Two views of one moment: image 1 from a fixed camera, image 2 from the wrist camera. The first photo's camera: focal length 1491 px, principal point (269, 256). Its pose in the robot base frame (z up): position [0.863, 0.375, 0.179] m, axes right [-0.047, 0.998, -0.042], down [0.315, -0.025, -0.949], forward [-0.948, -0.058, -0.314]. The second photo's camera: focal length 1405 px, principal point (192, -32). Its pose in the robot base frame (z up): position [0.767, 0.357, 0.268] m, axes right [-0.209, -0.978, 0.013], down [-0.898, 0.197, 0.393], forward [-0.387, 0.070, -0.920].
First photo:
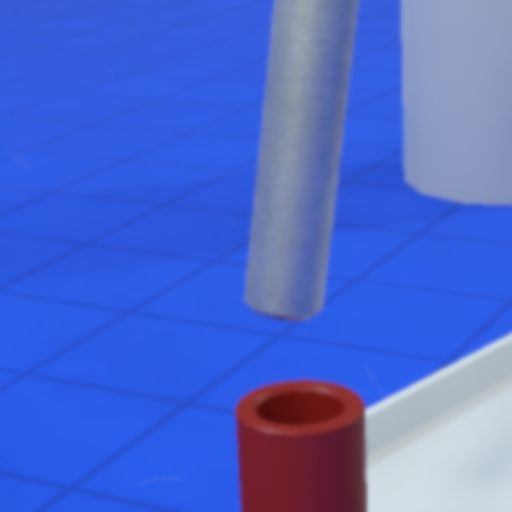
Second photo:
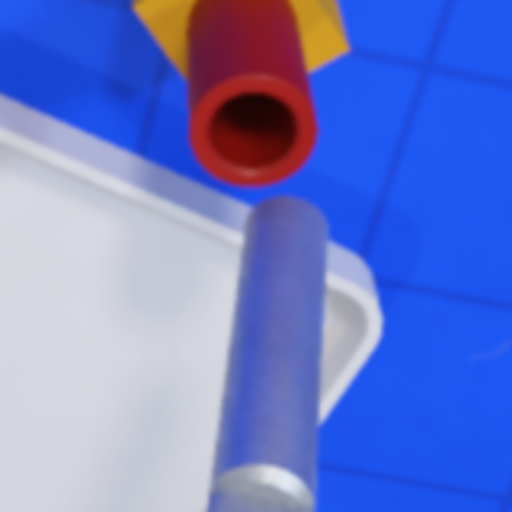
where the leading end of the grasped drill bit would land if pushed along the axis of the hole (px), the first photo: (285, 380)
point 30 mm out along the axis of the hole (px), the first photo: (292, 204)
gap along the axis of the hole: 11.2 mm
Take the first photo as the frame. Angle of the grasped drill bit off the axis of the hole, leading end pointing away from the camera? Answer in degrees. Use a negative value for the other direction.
-2
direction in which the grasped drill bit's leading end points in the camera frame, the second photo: [0.12, -0.45, 0.88]
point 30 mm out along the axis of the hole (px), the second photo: (266, 254)
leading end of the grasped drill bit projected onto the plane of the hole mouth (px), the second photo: (281, 181)
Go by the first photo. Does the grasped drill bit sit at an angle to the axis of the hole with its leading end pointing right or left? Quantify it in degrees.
8° left
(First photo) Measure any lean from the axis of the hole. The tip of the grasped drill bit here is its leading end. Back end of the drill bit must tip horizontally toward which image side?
Left
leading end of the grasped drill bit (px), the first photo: (282, 310)
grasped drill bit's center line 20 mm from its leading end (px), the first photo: (297, 178)
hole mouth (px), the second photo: (253, 133)
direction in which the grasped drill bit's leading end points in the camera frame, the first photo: [-0.10, 0.95, 0.28]
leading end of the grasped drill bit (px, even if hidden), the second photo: (286, 224)
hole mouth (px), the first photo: (299, 404)
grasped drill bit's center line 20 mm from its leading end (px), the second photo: (277, 321)
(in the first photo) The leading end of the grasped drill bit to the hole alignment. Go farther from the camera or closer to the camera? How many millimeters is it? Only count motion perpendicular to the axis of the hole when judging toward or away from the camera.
8.9 mm closer
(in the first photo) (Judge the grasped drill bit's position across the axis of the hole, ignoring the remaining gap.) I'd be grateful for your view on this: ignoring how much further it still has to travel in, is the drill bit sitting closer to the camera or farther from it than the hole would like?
farther
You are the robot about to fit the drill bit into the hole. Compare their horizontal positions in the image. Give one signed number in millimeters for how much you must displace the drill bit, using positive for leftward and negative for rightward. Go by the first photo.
-2.0 mm
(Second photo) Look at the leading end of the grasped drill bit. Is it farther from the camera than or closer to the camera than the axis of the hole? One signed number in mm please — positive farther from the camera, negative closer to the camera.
8.6
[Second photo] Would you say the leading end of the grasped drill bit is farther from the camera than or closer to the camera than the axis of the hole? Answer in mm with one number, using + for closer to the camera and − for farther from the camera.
-8.6
